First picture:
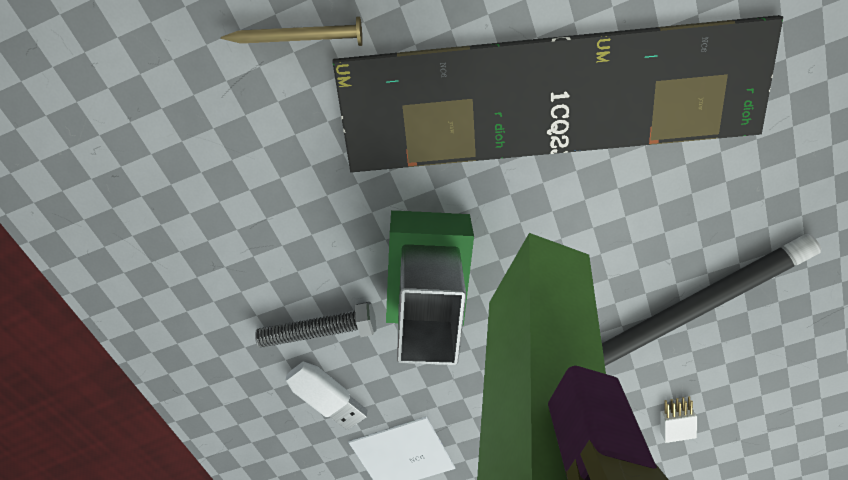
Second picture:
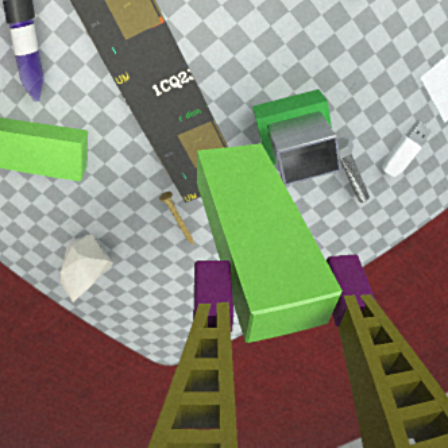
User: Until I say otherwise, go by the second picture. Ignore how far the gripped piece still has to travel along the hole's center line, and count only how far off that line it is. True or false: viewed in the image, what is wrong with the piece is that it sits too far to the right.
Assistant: False

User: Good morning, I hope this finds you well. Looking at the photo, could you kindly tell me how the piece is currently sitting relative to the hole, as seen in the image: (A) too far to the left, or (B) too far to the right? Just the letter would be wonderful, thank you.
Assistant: A

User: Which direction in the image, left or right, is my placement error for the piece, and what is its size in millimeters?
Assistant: Left, 33.0 mm

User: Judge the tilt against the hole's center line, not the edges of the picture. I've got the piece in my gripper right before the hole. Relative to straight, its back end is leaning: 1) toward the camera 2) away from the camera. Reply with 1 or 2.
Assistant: 2

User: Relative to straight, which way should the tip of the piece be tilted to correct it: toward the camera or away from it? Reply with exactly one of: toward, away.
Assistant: away

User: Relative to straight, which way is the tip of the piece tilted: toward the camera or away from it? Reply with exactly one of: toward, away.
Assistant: toward

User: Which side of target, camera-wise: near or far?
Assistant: Near.

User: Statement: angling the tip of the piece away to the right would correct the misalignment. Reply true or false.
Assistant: true

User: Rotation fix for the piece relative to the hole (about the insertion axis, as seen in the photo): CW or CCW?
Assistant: CCW

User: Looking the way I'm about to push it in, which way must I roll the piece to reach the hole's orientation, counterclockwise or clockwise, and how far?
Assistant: Counterclockwise, 16°.
